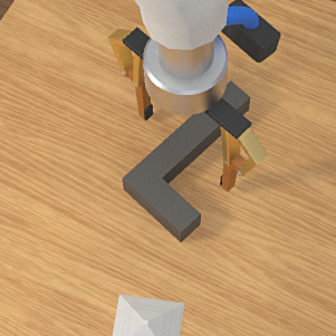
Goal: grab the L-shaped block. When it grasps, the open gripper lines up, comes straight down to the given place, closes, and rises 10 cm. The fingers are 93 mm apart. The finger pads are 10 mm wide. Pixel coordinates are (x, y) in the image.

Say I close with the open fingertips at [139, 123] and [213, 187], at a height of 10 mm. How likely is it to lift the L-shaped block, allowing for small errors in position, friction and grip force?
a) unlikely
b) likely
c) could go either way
b
